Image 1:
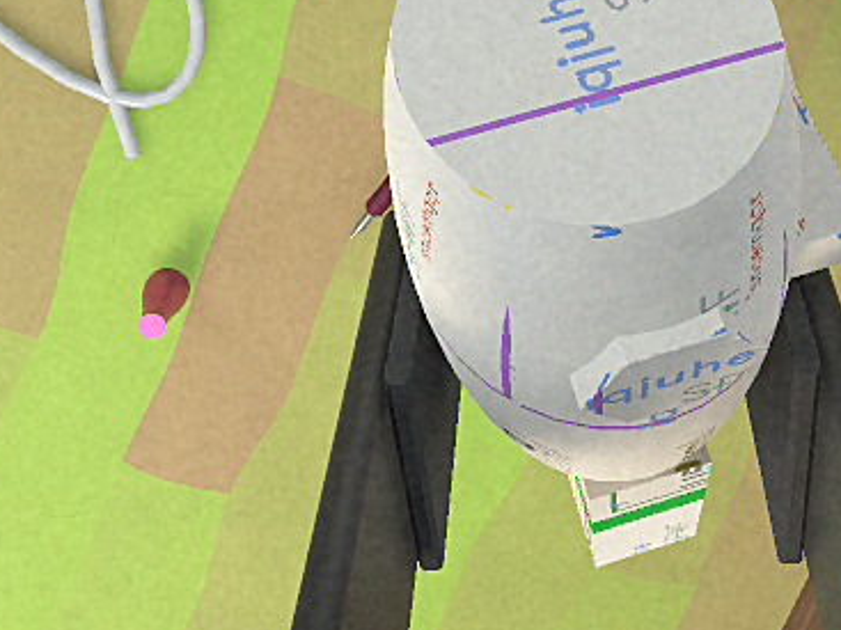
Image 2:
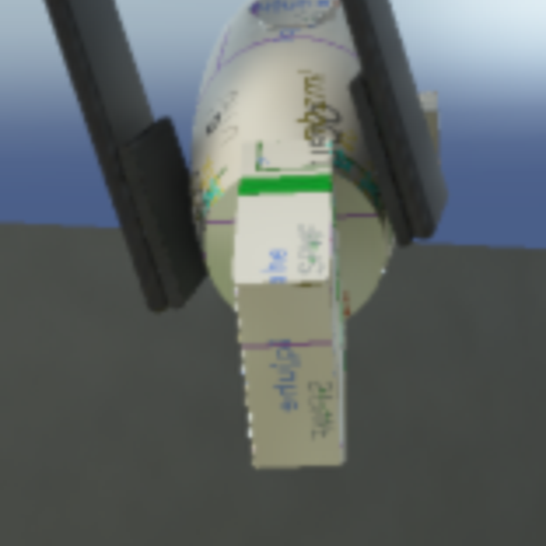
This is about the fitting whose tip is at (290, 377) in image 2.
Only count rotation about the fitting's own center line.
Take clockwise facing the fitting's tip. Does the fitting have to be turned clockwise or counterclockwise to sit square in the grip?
Counterclockwise

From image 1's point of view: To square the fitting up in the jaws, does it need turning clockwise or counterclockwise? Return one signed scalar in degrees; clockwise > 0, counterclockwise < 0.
+16

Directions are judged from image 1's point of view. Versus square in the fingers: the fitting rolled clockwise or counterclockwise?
Counterclockwise

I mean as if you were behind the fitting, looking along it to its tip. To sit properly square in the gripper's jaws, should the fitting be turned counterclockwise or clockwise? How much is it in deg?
16° clockwise
